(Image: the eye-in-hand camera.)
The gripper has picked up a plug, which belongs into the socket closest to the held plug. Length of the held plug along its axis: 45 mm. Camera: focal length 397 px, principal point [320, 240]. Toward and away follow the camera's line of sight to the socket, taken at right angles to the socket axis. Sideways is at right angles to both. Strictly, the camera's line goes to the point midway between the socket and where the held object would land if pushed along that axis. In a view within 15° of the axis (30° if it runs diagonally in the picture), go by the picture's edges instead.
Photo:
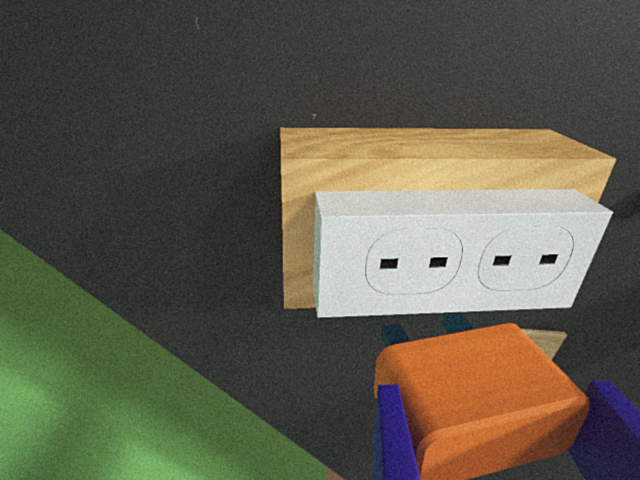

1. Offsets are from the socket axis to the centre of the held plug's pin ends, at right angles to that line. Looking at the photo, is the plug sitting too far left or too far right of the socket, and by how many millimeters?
Too far left, 7.7 mm
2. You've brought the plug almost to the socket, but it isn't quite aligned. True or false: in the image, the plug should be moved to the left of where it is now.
False
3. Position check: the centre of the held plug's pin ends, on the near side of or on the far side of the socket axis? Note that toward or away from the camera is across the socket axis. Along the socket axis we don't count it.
Near side
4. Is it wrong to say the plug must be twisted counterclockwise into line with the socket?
Yes
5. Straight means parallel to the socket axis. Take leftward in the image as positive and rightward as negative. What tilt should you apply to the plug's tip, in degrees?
-7.2°
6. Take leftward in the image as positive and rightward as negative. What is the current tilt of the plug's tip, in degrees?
7.2°
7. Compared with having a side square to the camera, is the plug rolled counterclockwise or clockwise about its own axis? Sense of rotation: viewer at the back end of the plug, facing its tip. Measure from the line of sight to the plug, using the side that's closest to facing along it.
Clockwise
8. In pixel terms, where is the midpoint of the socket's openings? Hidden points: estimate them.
[413, 263]
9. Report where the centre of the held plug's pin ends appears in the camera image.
[420, 322]
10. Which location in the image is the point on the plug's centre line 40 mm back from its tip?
[492, 429]
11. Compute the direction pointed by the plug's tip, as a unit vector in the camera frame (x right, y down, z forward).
[-0.23, -0.48, 0.85]
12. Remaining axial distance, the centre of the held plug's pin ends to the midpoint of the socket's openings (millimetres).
42.8 mm
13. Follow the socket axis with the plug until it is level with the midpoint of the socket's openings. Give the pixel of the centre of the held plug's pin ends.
[389, 254]
